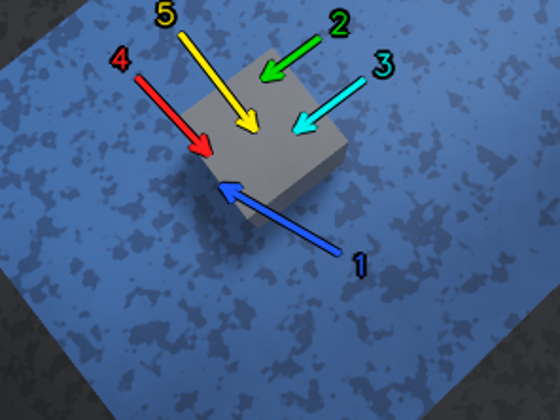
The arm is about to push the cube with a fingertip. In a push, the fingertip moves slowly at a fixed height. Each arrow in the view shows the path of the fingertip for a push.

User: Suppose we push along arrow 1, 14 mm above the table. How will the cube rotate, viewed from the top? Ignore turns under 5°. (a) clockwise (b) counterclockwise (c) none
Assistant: a
